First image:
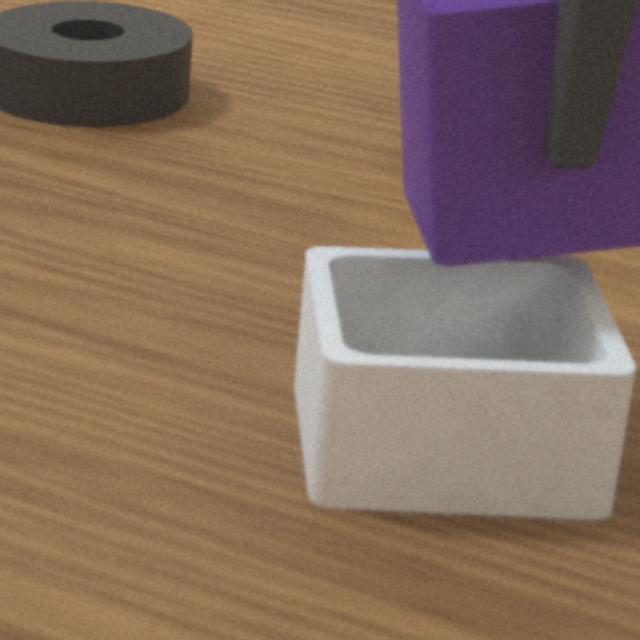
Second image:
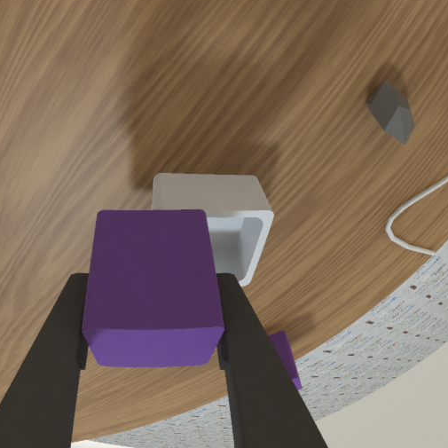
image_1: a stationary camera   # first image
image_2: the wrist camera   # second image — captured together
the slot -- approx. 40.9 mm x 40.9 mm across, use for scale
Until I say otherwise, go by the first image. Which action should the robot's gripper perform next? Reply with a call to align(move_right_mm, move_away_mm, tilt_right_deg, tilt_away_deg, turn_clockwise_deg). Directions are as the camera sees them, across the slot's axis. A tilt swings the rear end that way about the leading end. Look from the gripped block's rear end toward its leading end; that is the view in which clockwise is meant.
align(-8.5, -26.3, 7, 3, 3)
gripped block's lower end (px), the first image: (527, 213)
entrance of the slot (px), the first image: (461, 306)
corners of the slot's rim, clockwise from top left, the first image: (326, 254), (567, 263), (612, 365), (344, 353)
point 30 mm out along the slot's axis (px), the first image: (484, 129)
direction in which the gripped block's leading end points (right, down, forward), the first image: [0.12, 0.87, 0.47]
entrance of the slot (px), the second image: (208, 253)
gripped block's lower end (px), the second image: (151, 243)
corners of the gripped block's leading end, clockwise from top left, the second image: (95, 209), (206, 208), (196, 268), (106, 269)
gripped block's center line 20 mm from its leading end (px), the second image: (152, 289)
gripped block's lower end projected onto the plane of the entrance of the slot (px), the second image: (151, 230)
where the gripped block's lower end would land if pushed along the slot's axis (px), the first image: (521, 253)
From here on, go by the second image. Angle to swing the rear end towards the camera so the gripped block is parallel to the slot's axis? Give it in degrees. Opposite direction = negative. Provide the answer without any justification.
8
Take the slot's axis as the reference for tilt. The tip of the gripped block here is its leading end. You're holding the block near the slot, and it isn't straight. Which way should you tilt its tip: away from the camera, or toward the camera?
away
